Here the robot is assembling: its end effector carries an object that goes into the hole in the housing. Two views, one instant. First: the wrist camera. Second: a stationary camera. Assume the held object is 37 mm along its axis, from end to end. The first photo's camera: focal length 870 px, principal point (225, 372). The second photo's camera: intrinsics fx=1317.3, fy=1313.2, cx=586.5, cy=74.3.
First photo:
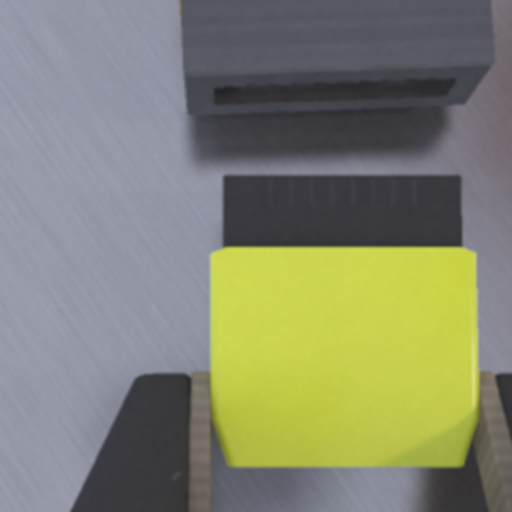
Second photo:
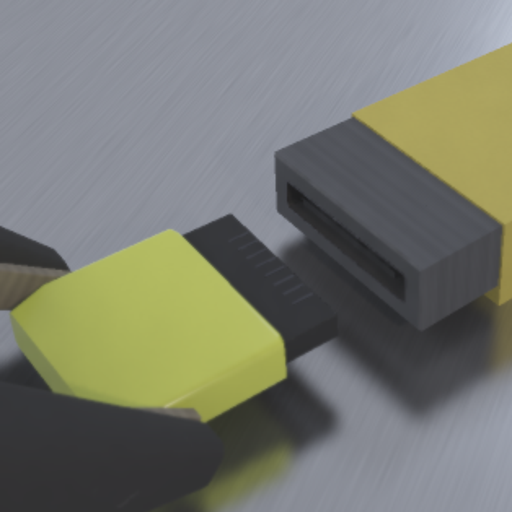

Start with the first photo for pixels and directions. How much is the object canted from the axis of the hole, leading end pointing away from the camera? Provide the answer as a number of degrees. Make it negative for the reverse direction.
-1
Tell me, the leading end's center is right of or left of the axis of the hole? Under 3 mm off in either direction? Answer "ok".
ok
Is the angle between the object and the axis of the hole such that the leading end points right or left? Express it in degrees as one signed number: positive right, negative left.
3
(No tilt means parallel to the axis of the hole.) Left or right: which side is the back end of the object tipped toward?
Left
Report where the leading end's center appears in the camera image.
(339, 179)
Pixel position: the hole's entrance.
(333, 91)
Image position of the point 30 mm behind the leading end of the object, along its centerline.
(342, 412)
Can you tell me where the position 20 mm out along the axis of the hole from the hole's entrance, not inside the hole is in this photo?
(341, 242)
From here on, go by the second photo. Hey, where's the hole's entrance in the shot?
(343, 239)
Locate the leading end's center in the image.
(283, 271)
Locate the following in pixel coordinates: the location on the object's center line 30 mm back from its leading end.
(102, 361)
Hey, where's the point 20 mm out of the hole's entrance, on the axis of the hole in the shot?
(237, 294)
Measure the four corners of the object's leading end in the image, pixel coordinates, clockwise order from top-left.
(231, 212), (338, 313), (339, 335), (233, 233)
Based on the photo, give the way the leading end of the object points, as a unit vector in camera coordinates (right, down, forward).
[0.72, -0.34, 0.60]
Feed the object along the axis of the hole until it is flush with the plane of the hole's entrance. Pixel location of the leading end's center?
(344, 240)
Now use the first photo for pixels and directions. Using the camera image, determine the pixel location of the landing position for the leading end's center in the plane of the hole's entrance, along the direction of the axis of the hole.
(334, 91)
